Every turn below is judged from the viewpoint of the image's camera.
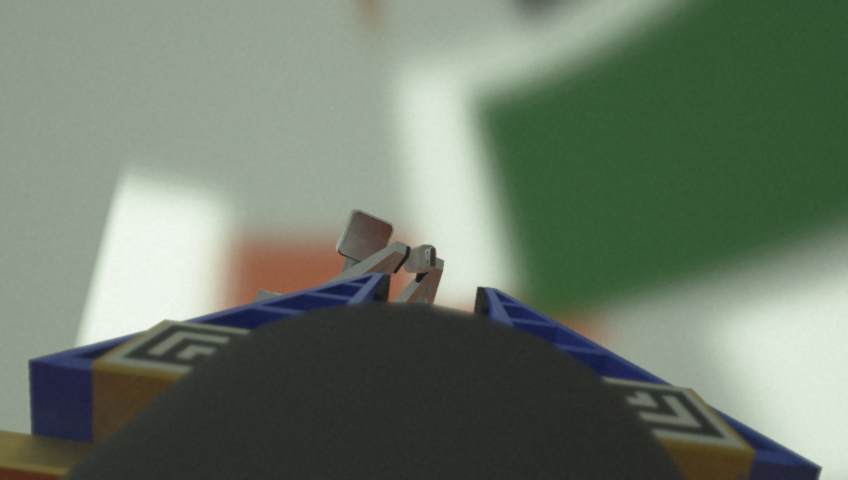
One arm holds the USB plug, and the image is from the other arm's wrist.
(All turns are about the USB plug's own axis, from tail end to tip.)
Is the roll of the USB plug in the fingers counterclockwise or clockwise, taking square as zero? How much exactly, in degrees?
Counterclockwise, 19 degrees

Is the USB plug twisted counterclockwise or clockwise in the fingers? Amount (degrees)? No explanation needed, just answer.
Counterclockwise, 19 degrees
